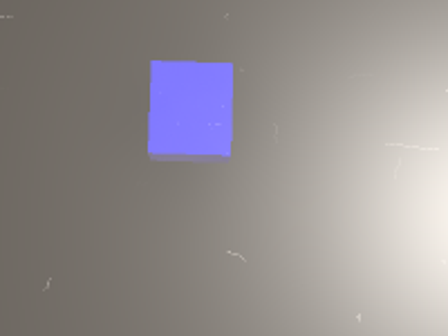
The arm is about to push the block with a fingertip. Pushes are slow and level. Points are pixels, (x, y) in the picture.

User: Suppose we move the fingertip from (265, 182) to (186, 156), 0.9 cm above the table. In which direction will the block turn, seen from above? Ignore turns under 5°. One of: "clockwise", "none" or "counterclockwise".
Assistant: clockwise
